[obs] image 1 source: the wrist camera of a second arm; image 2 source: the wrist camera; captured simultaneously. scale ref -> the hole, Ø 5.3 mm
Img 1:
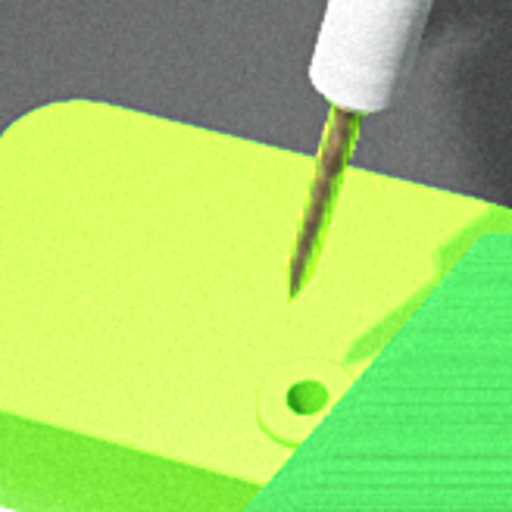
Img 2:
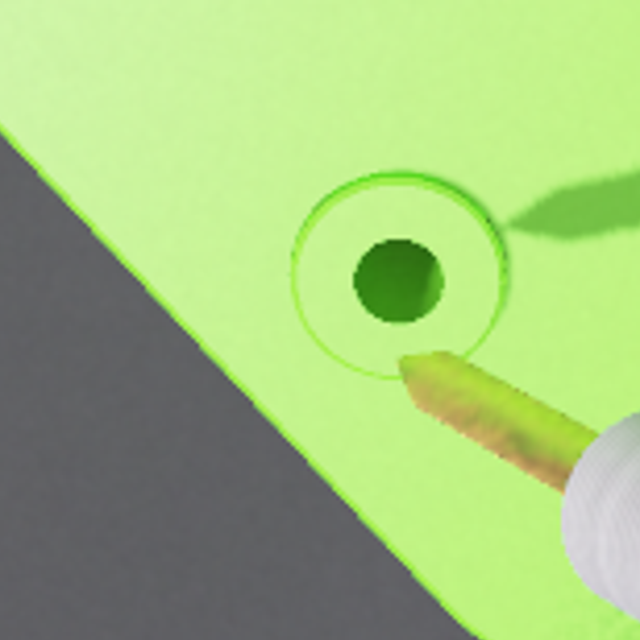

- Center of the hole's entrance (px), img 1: [307, 397]
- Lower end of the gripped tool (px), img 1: [289, 302]
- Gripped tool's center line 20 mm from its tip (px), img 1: [330, 166]
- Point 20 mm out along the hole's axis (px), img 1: [291, 300]
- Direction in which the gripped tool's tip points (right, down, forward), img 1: [-0.32, 0.77, 0.56]
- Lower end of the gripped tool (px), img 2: [400, 361]
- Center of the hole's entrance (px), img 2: [399, 281]
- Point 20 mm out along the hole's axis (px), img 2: [401, 377]
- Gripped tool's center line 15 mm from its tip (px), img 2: [513, 425]
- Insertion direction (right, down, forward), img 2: [-0.20, -0.32, 0.93]
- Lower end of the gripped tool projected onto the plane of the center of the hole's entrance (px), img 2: [398, 271]
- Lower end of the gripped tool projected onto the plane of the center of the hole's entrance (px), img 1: [304, 393]

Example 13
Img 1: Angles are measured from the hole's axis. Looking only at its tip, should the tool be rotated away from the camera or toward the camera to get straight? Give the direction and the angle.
Away from the camera, 10.3°

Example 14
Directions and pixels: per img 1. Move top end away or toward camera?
toward

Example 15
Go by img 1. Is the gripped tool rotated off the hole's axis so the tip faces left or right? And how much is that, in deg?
19.4° left

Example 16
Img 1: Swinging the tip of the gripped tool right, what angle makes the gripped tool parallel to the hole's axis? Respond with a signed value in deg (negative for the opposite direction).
19.4

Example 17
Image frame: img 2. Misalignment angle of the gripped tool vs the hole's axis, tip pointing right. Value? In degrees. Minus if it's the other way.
-21.7

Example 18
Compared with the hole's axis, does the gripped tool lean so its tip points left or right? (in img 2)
Left
